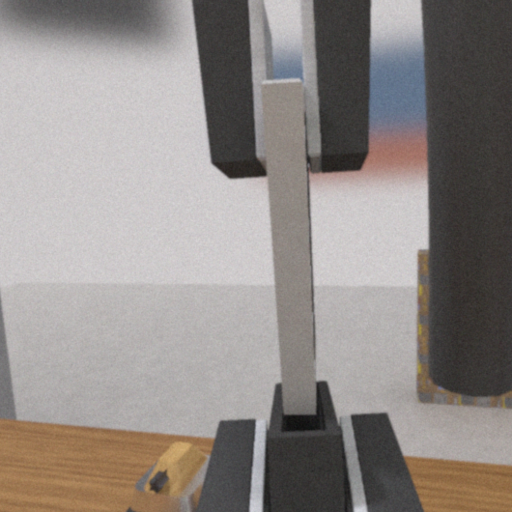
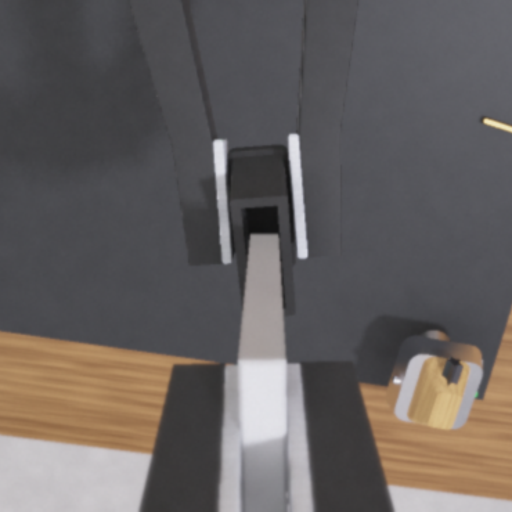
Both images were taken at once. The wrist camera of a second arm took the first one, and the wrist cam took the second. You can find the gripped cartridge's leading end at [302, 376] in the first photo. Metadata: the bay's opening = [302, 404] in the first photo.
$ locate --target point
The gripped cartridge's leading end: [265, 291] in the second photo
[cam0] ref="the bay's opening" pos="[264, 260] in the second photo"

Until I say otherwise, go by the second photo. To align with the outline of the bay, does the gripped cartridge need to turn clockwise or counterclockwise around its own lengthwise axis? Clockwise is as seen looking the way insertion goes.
Counterclockwise

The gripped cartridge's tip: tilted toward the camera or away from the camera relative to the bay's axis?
Away

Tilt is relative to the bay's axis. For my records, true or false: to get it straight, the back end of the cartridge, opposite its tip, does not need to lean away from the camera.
False

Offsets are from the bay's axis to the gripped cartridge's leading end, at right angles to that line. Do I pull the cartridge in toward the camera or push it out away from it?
Pull it in toward the camera, 6 mm.
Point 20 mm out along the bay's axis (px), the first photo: [297, 312]
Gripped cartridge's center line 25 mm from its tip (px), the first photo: [296, 275]
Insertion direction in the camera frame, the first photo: [0.05, 1.00, 0.00]
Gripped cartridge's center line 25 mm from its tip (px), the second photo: [264, 337]
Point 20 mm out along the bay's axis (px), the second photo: [266, 317]
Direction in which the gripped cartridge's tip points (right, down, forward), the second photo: [0.03, -0.13, 0.99]
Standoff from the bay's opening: 4 mm
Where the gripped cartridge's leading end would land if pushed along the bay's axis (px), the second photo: [265, 279]
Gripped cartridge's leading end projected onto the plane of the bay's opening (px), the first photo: [303, 395]
